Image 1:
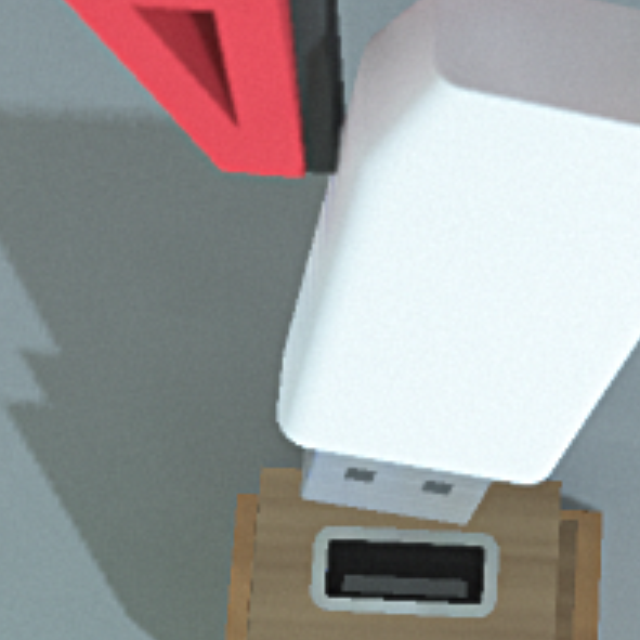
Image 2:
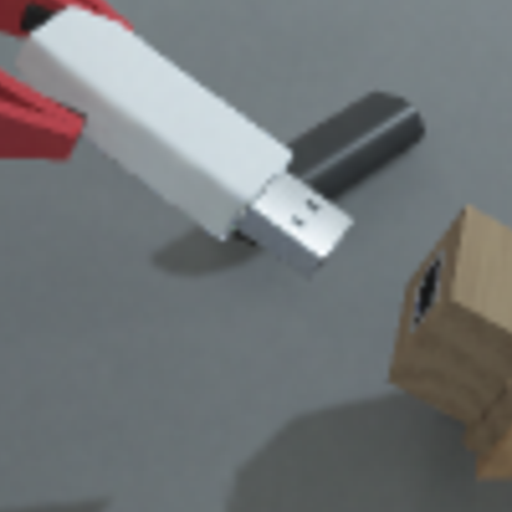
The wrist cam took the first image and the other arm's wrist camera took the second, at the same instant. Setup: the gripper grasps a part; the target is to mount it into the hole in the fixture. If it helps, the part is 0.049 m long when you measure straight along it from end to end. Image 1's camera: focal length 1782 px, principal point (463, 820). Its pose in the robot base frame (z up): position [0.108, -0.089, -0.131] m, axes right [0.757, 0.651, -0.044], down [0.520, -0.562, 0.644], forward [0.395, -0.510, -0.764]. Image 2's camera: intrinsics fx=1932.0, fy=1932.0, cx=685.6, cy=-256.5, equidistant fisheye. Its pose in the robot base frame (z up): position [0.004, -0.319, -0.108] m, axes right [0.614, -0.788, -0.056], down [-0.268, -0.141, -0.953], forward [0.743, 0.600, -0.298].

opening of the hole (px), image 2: (427, 290)
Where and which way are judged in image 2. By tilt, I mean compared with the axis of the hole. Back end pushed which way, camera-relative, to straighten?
Toward the camera.
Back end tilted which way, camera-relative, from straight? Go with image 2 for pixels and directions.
Away from the camera.
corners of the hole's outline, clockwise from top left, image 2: (441, 253), (432, 303), (413, 328), (423, 278)
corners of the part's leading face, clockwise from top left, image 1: (305, 440), (471, 468), (466, 526), (299, 499)
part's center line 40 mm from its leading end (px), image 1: (530, 163)
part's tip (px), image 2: (332, 250)
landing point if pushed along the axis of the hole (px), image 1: (394, 553)
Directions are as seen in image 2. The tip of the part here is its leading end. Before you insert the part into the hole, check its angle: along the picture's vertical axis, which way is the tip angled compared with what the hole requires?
Down
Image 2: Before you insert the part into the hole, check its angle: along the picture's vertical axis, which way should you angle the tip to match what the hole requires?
Up
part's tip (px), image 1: (386, 483)
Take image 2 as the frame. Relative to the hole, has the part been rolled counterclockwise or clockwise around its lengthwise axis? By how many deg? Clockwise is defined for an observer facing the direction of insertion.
clockwise, 2°
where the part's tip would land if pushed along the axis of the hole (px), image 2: (421, 301)
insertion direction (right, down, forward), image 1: [0.00, 0.21, 0.98]
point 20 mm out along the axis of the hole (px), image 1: (394, 468)
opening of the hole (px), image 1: (405, 571)
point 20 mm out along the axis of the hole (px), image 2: (299, 216)
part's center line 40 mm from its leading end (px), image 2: (93, 73)
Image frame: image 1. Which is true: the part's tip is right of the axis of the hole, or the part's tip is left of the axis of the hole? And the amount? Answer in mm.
left, 0.7 mm
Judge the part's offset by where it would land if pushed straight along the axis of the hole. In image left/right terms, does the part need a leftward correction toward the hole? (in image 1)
No
